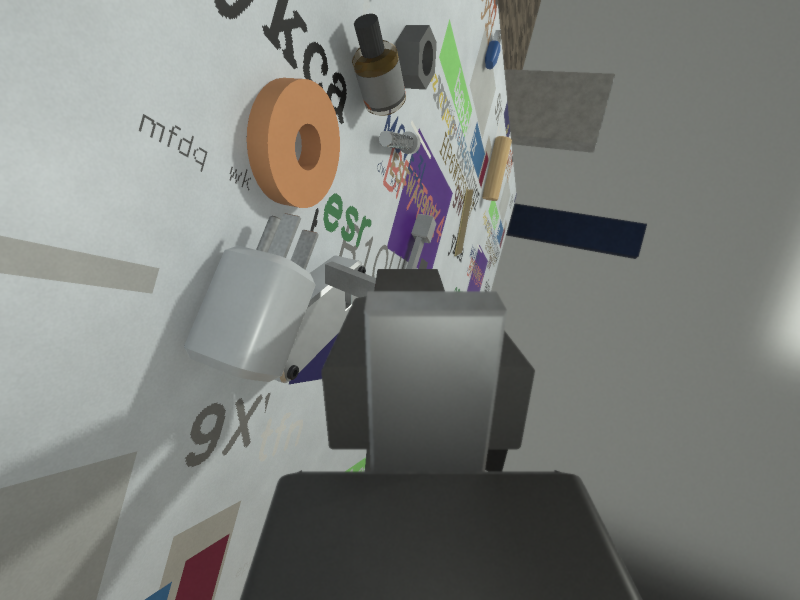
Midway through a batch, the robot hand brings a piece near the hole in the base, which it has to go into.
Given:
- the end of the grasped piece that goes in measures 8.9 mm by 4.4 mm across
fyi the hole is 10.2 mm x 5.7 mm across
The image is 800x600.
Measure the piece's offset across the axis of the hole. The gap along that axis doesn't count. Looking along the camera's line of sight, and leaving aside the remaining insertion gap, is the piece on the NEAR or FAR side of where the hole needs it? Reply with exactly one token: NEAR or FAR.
NEAR

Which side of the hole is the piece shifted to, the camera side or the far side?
The camera side, 26 mm.

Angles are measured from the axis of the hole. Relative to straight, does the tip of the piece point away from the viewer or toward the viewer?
away

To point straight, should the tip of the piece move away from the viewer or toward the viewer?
toward

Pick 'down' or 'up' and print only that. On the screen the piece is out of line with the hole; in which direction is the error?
up

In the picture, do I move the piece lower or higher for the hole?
Move it lower in the picture.

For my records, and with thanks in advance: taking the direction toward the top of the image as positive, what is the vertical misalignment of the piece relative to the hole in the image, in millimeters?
+9 mm

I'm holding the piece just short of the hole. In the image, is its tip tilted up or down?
Up

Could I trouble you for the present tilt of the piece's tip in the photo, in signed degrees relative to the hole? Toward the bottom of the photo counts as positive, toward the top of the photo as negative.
-6°

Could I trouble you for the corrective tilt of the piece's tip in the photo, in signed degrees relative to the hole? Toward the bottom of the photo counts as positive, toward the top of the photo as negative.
+6°
